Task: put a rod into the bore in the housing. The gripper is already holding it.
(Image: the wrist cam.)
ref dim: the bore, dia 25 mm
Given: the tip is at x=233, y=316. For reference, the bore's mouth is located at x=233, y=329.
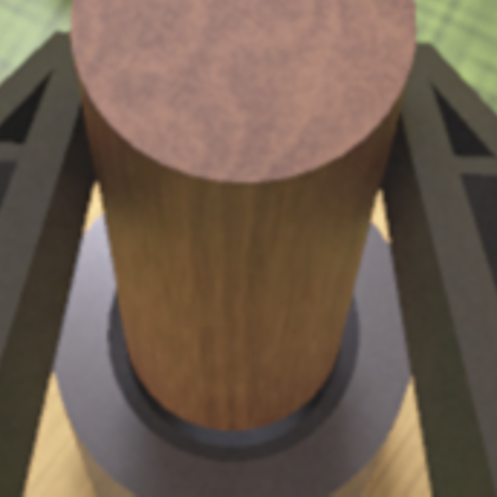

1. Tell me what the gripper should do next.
It's lined up and straight, so push it straight in.
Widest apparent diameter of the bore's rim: 220 px
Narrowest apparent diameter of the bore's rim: 216 px
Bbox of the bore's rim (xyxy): [125, 222, 342, 443]
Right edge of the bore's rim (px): x=342, y=329
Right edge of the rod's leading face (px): x=342, y=317
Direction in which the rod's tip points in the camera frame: [-0.03, 0.52, 0.85]
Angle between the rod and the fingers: 43 deg
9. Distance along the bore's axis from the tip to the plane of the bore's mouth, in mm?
Can't tell exactly from nearly end-on: about 2 to 23 mm. A side view would settle it.
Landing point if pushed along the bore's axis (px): x=233, y=328
